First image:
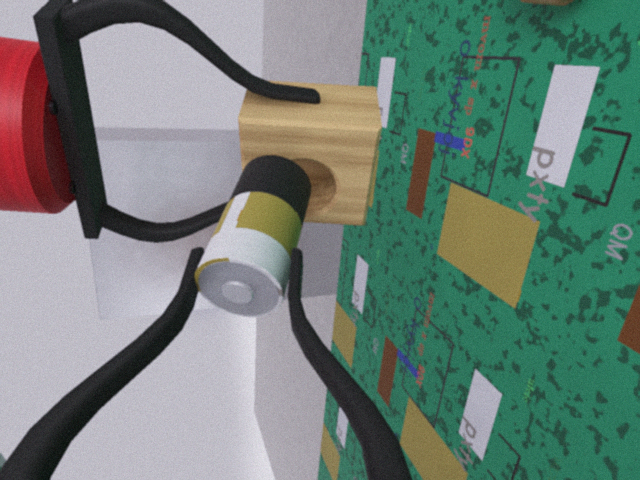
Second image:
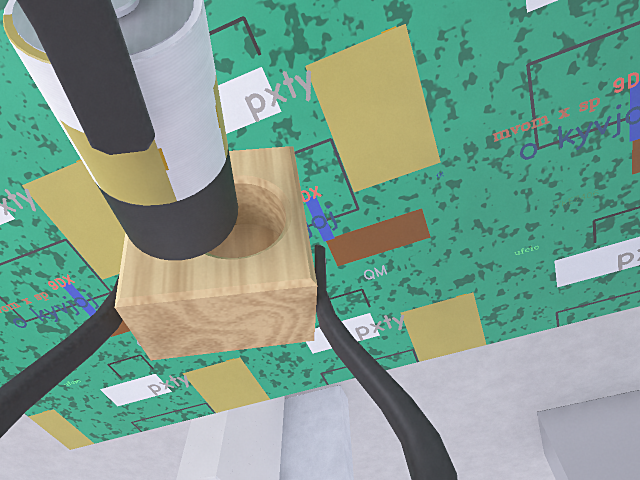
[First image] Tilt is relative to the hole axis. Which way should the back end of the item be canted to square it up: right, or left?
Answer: It should be canted right.

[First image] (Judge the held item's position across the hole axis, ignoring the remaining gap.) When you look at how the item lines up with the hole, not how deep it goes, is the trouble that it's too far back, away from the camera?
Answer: No

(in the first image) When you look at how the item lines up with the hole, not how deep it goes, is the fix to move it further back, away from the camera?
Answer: Yes

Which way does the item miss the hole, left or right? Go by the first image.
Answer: left

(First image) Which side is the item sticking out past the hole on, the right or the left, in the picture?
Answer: left

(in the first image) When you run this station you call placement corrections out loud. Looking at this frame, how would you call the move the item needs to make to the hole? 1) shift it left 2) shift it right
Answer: 2
